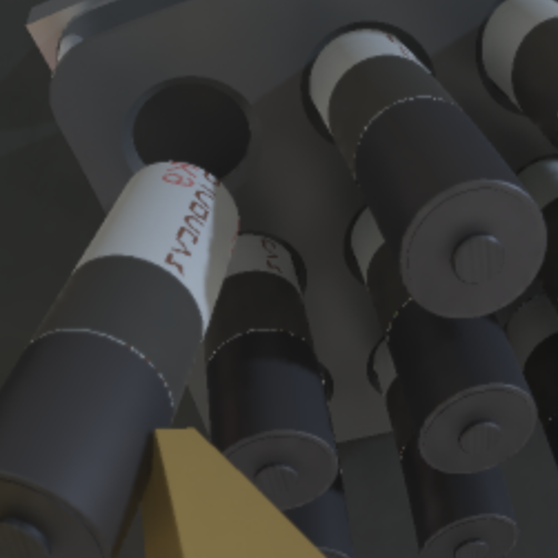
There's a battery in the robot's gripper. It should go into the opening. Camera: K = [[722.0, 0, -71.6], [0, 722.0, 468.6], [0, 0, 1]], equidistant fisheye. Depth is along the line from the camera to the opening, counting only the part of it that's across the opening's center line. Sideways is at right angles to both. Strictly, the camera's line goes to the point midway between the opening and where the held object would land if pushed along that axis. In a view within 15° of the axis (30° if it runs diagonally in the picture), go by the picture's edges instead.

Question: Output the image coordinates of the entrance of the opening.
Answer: (192, 141)
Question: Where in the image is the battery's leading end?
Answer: (180, 215)
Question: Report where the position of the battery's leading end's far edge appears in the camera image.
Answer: (186, 266)
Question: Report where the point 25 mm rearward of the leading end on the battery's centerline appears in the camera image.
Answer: (141, 296)
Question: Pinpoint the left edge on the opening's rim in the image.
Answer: (133, 148)
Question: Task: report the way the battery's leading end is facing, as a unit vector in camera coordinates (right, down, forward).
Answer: [0.47, -0.72, 0.51]
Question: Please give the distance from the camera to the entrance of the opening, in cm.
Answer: 13.6 cm
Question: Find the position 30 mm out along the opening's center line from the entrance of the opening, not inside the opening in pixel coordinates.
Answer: (209, 231)
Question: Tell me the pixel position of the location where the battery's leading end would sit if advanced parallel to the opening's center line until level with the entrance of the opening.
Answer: (175, 178)
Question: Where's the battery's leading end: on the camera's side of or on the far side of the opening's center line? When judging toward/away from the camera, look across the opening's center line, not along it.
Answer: Far side
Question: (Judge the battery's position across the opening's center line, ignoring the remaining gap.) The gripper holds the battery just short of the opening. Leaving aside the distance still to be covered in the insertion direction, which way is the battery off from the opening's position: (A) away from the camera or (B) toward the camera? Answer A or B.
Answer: A
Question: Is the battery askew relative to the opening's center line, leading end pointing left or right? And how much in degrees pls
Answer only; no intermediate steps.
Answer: Right, 16 deg
